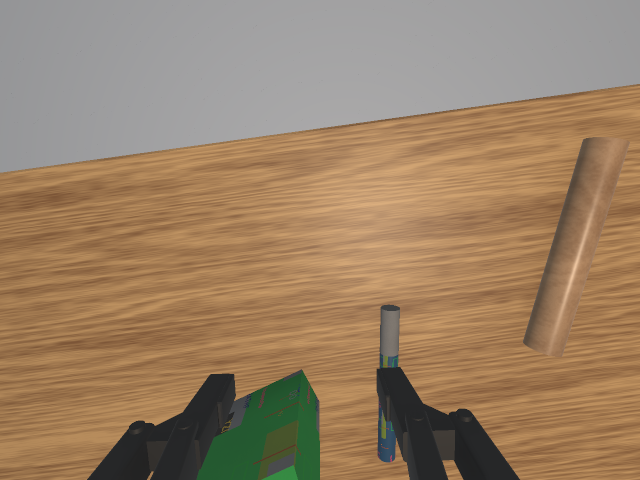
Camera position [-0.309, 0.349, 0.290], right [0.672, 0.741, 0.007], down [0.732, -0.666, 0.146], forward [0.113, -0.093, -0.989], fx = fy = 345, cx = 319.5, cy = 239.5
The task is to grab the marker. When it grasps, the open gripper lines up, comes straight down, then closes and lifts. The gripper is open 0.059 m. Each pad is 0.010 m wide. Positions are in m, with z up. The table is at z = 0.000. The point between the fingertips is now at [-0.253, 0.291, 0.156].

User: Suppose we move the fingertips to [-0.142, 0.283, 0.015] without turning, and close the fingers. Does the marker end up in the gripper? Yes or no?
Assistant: No

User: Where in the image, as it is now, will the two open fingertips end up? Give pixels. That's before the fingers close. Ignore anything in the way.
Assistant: [357, 388] and [426, 385]

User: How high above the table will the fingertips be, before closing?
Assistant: 0.015 m
